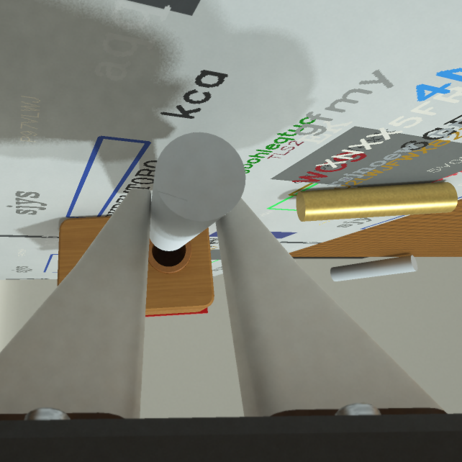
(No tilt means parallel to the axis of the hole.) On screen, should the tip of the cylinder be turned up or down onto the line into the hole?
down
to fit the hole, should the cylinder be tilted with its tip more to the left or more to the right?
right
